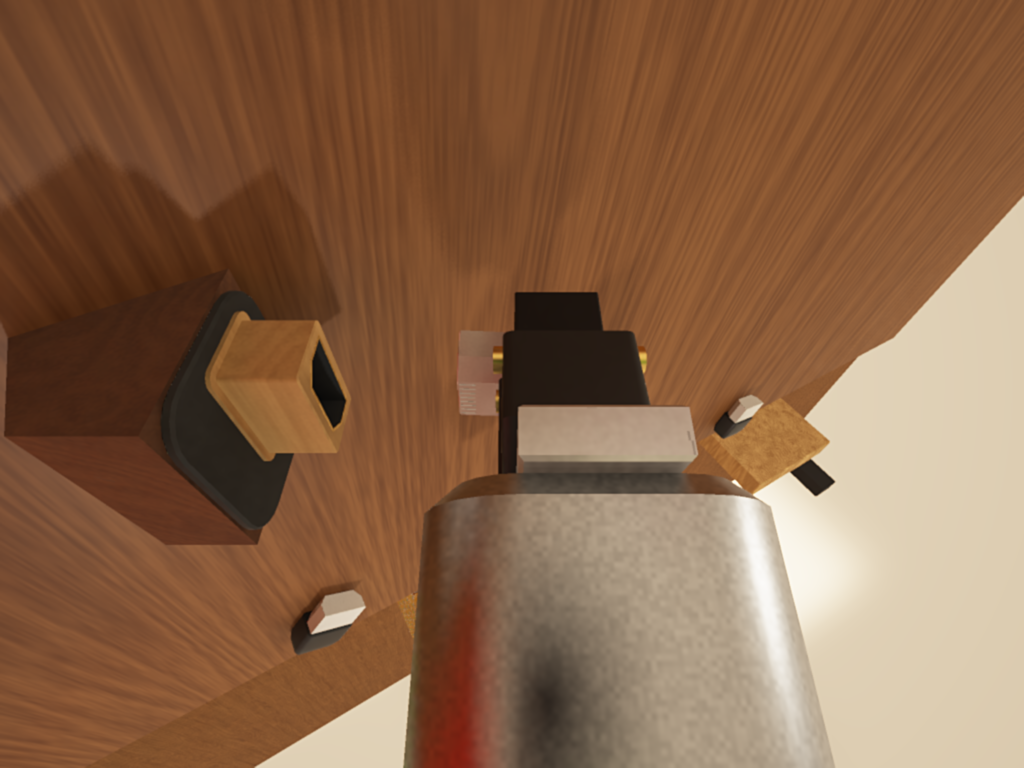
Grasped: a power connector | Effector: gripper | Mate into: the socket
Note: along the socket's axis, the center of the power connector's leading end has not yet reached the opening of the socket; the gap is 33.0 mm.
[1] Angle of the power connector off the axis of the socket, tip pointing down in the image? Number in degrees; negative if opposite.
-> -2.1
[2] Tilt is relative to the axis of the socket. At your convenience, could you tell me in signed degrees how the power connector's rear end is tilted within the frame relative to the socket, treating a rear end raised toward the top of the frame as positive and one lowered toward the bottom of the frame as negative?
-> -2.1°
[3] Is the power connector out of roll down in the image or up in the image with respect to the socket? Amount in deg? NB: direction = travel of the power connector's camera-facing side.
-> Down, 9.7°
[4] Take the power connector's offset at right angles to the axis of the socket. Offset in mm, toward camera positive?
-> 5.3 mm
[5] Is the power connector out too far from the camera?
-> No
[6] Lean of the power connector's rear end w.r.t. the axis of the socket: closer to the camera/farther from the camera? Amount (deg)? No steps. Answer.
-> Farther, 2.3°
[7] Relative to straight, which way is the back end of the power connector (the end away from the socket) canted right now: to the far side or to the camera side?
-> Far side
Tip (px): [459, 378]
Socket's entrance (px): [328, 390]
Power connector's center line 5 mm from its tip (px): [481, 379]
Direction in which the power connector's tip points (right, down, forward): [-1.00, -0.04, -0.04]
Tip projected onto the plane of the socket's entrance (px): [320, 378]
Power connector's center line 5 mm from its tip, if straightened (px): [481, 378]
